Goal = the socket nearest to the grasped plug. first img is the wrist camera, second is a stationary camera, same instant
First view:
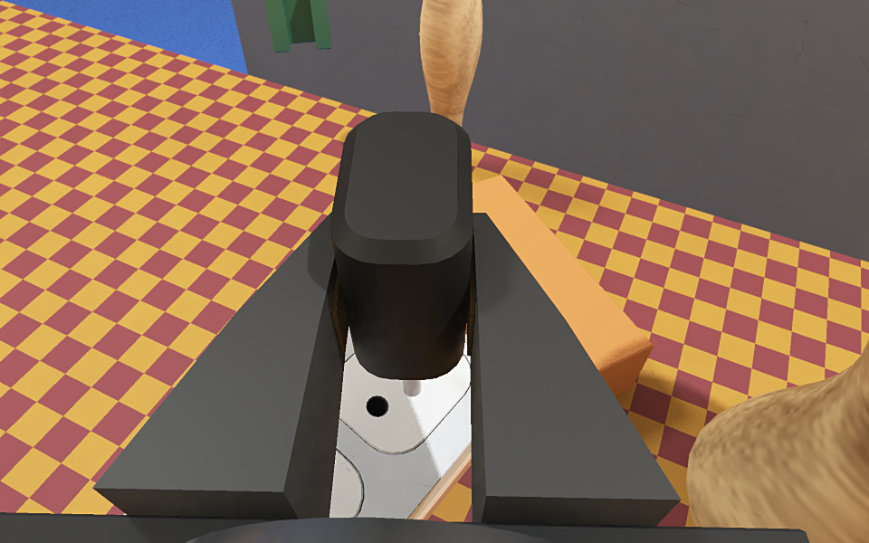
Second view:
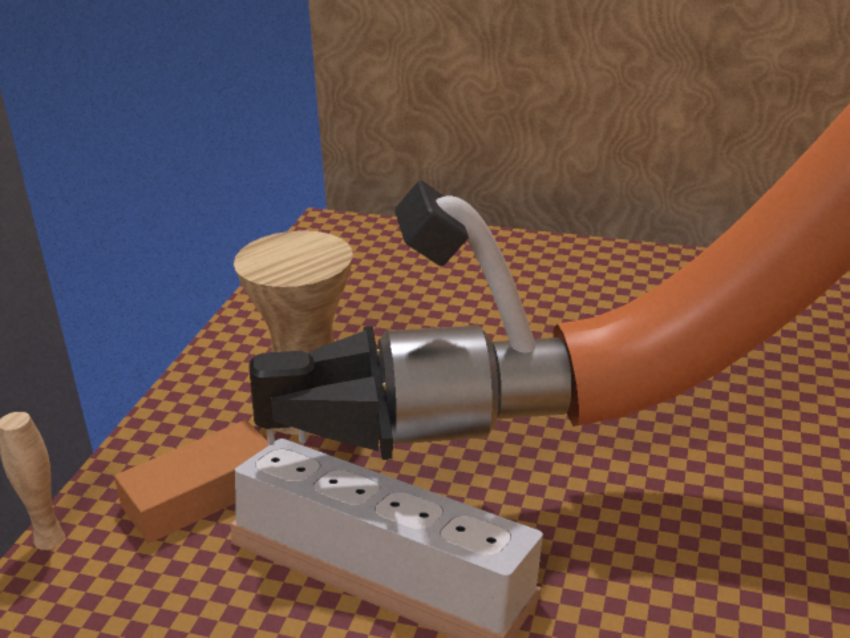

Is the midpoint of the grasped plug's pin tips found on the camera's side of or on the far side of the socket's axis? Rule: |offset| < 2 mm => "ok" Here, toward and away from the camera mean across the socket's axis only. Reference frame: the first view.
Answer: ok
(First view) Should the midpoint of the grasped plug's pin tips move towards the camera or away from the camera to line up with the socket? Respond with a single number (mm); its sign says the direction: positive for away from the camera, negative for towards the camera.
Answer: -0.9
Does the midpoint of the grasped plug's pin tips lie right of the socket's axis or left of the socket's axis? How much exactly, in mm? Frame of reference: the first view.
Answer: right, 1.2 mm
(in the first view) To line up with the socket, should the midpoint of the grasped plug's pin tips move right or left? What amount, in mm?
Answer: left, 1.2 mm
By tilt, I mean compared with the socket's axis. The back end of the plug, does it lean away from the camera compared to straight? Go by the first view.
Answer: Yes
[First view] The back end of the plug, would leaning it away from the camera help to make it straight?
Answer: No
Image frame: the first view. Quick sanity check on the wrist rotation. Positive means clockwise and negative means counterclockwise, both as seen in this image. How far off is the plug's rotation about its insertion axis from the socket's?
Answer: -37.9°
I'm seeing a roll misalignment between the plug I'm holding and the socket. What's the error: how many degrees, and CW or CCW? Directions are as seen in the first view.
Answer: 37.9° CCW
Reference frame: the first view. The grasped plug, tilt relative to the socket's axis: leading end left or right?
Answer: right
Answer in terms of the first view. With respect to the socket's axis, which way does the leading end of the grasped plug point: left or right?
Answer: right
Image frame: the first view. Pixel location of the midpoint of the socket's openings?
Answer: [401, 381]
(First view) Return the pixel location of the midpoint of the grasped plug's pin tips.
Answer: [414, 354]
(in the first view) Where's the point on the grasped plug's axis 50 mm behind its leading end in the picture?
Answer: [406, 211]
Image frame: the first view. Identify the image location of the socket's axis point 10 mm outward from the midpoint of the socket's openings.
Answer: [406, 364]
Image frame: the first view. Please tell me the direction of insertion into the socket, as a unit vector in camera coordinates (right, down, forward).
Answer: [-0.16, 0.57, 0.81]
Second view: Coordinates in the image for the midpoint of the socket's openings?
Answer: [288, 464]
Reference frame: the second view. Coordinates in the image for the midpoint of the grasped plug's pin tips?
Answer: [287, 442]
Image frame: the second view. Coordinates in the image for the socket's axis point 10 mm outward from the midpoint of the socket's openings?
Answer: [288, 450]
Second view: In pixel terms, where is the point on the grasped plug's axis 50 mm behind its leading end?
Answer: [282, 374]
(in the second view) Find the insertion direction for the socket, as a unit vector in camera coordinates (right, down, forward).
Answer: [-0.05, 0.92, 0.39]
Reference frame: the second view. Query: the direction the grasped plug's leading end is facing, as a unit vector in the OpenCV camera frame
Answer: [-0.02, 0.84, 0.54]
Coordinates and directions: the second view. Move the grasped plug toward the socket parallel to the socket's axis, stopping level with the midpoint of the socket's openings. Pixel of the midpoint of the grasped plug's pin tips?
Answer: [286, 463]
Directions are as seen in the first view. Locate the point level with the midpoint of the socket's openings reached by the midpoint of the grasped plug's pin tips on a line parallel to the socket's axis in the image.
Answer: [407, 379]
